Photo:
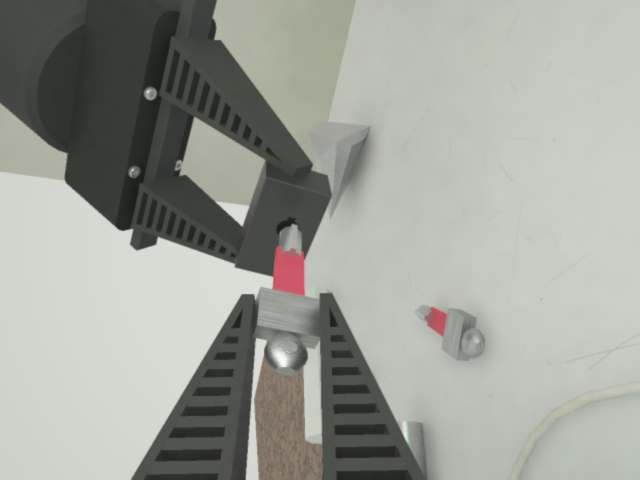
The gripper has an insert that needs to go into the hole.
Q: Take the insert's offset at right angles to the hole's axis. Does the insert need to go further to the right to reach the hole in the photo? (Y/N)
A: N
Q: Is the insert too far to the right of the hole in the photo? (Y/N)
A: Y
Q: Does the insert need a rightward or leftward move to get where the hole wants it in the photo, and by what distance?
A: Leftward, 0.8 mm
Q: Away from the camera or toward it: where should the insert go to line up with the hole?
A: Away from it
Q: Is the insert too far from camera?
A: No
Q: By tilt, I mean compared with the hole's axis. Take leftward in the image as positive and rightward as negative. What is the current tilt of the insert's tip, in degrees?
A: -4°
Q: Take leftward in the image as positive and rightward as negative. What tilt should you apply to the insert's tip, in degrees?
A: 4°
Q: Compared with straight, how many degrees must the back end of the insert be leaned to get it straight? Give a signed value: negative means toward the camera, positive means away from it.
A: -9°
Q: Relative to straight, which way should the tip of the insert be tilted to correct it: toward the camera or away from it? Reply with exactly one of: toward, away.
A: away
